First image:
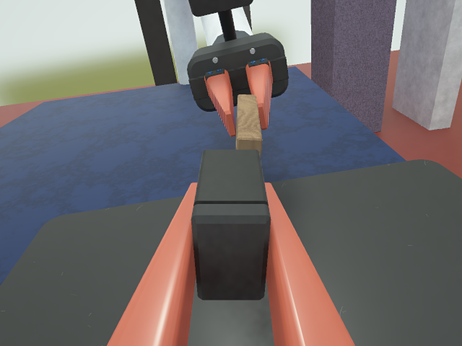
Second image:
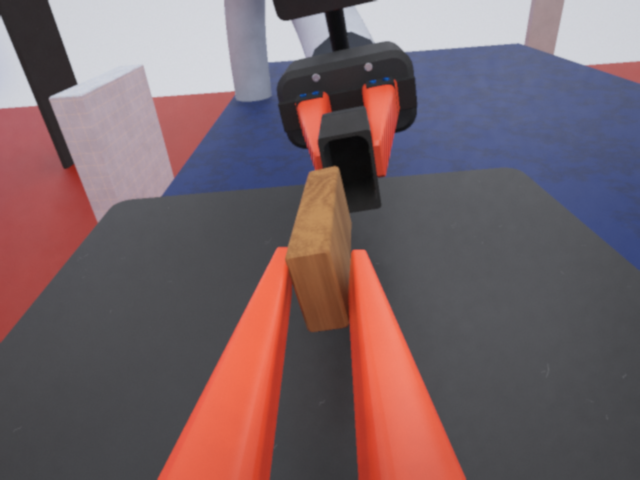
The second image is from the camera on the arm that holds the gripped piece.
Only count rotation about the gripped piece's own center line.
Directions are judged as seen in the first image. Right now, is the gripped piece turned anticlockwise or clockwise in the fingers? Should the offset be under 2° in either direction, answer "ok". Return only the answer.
Clockwise
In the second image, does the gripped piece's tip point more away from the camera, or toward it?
Away
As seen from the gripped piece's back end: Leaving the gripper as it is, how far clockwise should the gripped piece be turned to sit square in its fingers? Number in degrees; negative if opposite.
15
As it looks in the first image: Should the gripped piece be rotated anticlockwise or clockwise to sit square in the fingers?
Anticlockwise
